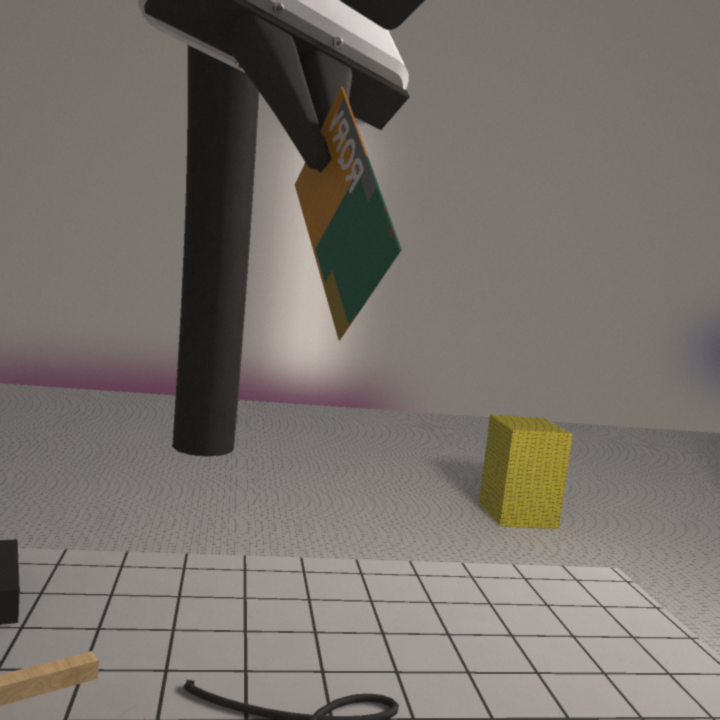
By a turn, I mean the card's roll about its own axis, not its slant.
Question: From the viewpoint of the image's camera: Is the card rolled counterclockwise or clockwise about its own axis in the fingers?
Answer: counterclockwise
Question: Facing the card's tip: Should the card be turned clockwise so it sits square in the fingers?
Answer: yes
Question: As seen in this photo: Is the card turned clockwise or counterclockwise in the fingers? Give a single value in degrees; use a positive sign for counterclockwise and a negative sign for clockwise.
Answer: 14
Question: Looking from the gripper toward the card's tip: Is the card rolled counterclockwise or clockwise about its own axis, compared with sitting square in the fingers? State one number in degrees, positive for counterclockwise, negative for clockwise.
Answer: -14
